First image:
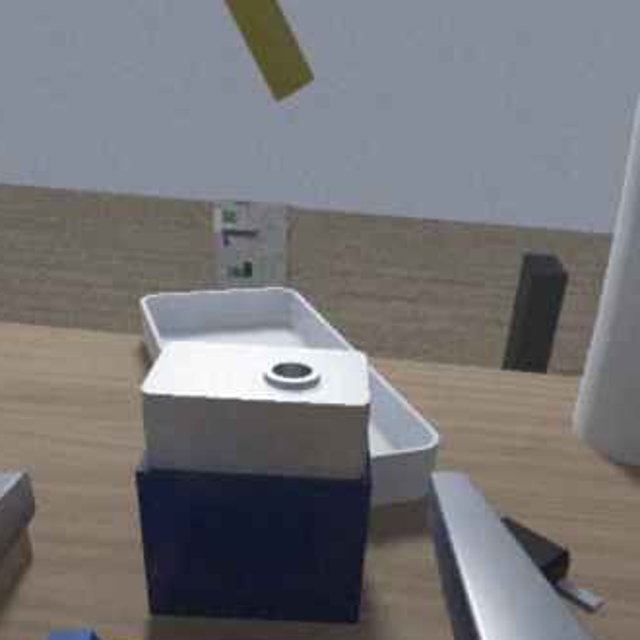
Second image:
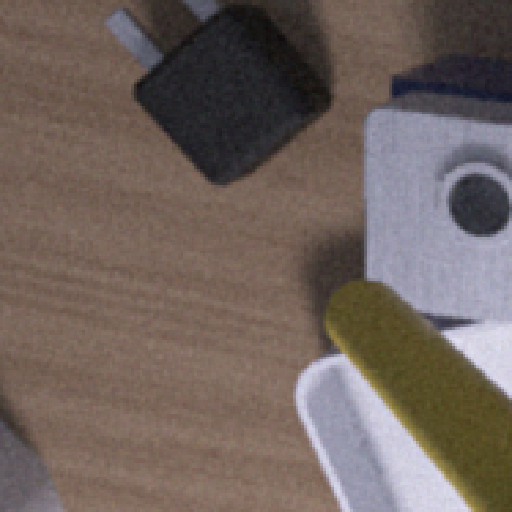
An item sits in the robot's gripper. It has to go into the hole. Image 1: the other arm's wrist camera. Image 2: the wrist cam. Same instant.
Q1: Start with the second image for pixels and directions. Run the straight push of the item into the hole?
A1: Not yet. Swing the item's rear end 31.4° left, pivoting on its tip. Shift the item 1.4 mm left. Then push it straight in.
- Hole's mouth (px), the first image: (292, 370)
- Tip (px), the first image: (295, 89)
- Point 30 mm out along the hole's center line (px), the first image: (294, 281)
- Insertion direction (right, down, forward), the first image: [-0.06, 0.86, 0.51]
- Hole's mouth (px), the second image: (479, 205)
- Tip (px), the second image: (366, 317)
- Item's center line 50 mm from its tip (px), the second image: (470, 428)
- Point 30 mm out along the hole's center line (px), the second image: (444, 237)
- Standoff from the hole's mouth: 83.0 mm
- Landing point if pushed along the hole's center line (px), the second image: (486, 205)
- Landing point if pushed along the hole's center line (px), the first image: (287, 370)
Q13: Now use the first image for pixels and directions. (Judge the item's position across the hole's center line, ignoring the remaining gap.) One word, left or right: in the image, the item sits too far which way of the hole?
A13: left
